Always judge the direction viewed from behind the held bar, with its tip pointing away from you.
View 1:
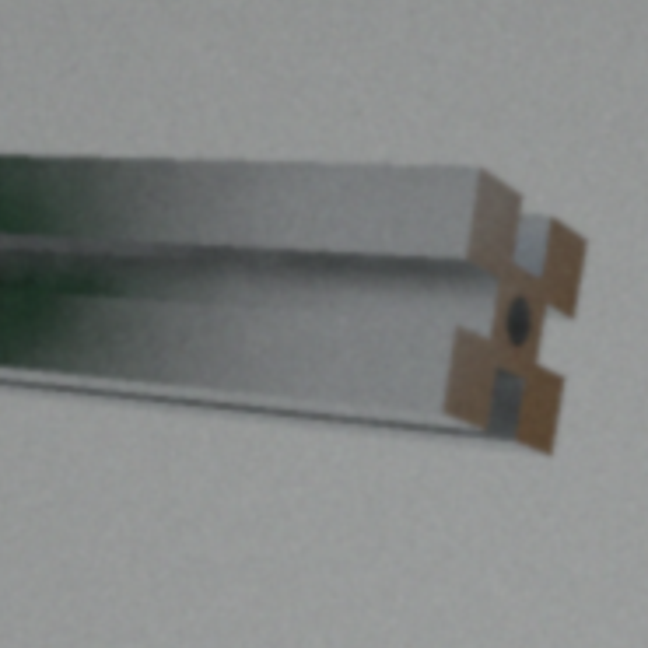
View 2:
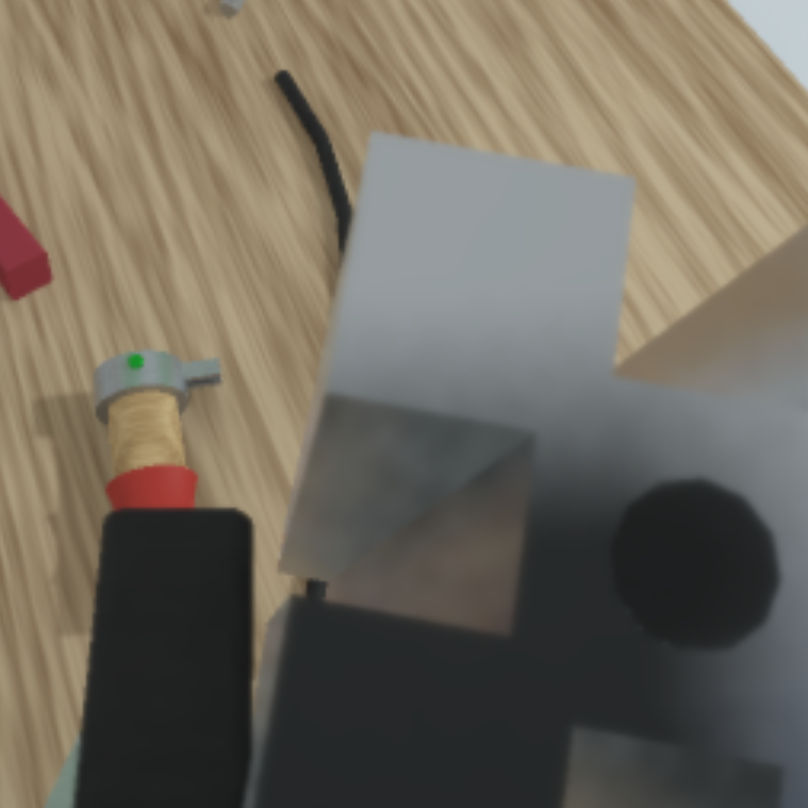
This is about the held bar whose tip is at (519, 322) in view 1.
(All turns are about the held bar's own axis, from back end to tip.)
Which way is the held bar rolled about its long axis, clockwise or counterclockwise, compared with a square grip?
Clockwise
